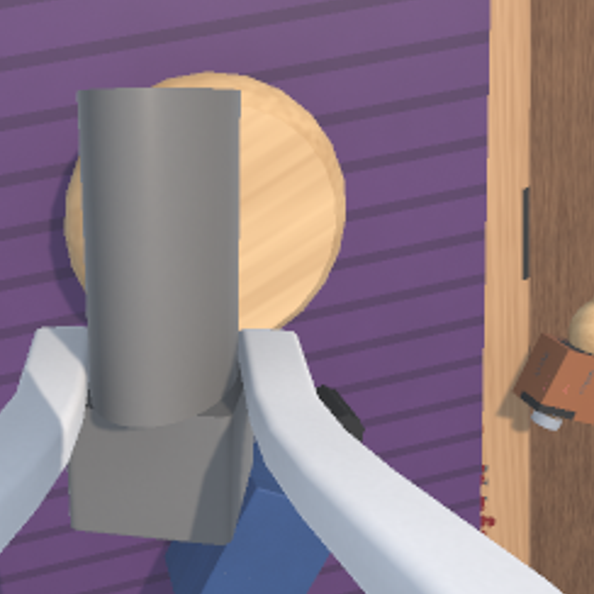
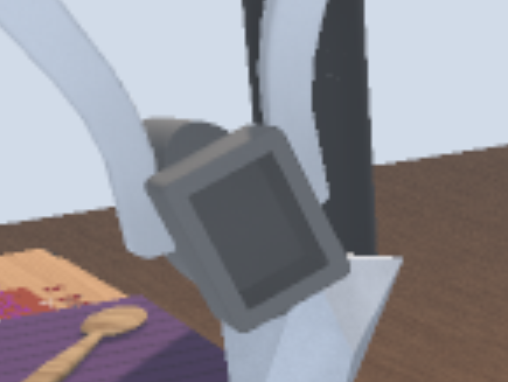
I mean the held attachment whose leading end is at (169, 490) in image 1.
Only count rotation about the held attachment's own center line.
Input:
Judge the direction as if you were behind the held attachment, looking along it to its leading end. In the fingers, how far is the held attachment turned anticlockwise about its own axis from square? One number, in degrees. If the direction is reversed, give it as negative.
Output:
-13
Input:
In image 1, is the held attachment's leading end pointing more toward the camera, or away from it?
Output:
away
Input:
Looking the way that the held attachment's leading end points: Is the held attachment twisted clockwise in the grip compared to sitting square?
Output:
yes
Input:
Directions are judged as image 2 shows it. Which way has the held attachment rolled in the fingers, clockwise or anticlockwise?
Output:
anticlockwise
